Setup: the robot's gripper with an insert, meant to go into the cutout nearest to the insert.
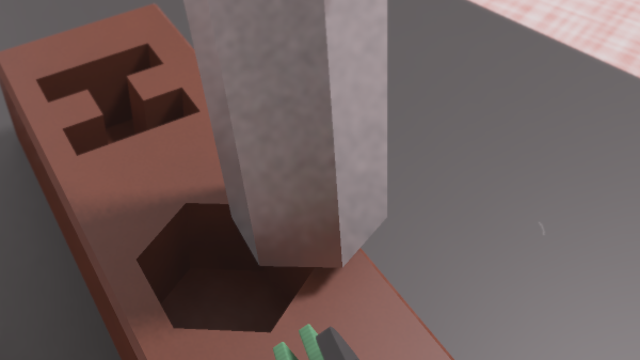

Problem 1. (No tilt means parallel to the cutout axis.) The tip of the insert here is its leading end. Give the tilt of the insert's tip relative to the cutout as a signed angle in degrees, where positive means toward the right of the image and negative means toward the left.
+10°
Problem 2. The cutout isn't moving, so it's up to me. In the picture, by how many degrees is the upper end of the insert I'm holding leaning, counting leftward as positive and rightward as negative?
10°
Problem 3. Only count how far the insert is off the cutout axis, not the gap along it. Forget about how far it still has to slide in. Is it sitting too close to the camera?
No
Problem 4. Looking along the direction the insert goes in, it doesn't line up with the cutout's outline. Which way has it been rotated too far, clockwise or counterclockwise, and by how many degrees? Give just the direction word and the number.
clockwise 7
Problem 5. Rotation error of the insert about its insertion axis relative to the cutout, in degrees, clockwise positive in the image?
+7
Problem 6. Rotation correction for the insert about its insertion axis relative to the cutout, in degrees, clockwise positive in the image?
-7
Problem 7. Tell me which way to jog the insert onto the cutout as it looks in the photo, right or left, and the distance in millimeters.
Left, 17.1 millimeters
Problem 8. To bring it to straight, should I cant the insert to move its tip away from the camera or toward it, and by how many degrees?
Tip away from the camera, 6°
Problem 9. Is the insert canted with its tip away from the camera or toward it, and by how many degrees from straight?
Tip toward the camera, 6°
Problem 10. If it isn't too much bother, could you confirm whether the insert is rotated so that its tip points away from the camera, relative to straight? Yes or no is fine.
No
